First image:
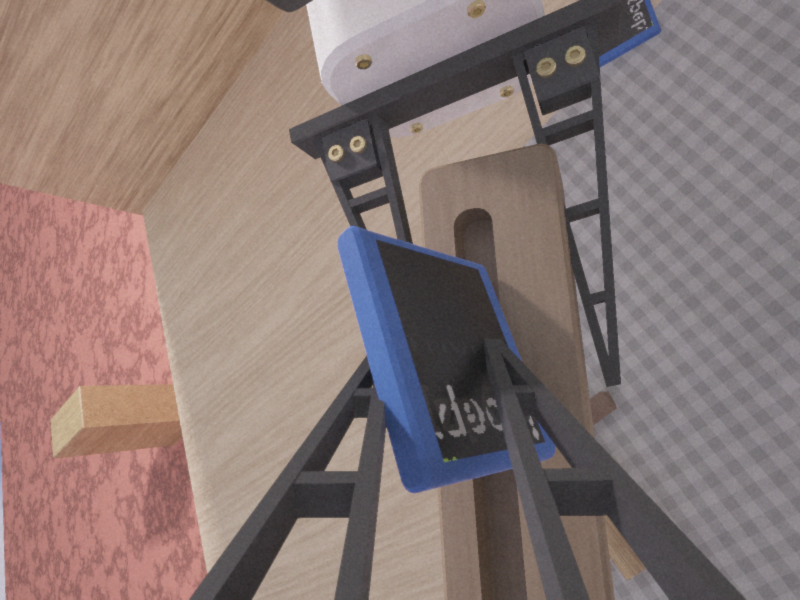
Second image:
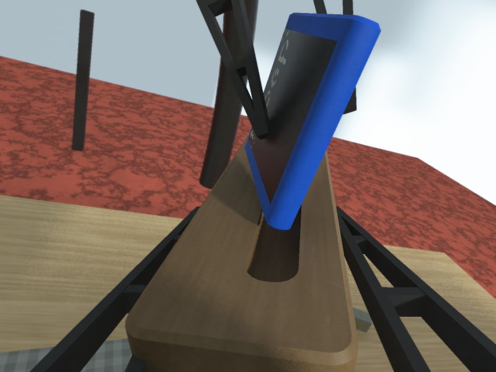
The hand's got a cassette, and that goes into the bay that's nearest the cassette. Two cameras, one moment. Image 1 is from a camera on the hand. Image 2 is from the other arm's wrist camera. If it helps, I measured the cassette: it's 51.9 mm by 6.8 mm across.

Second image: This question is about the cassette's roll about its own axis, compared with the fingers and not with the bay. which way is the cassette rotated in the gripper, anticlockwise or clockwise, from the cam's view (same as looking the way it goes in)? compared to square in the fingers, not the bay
anticlockwise
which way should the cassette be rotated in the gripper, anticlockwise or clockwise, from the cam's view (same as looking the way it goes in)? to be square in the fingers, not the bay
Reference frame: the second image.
clockwise
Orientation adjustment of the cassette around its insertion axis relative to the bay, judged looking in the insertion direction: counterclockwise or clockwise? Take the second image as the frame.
clockwise
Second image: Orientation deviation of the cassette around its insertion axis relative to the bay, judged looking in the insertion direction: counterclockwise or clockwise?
counterclockwise
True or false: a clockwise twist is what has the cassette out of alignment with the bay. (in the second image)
False
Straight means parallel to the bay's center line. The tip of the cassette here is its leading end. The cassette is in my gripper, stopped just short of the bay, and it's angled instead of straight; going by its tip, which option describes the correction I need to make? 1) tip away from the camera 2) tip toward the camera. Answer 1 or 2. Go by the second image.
2
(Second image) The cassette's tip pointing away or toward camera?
away
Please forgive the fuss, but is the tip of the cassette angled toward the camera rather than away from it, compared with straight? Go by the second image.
No
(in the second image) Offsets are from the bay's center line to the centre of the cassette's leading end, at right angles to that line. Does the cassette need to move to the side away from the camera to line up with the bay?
No
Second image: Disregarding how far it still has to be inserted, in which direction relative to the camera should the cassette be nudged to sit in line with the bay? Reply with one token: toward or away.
toward
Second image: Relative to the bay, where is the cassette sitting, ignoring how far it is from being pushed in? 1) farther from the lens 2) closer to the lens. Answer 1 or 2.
1
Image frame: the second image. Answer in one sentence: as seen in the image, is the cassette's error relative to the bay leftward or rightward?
Its error is leftward.
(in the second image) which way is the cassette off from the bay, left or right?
left
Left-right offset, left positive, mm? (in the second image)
5.5 mm
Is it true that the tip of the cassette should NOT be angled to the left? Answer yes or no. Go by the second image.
yes
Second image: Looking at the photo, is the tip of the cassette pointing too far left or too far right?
It's pointing too far left.
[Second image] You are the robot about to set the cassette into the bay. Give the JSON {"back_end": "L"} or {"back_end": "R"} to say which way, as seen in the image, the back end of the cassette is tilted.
{"back_end": "R"}
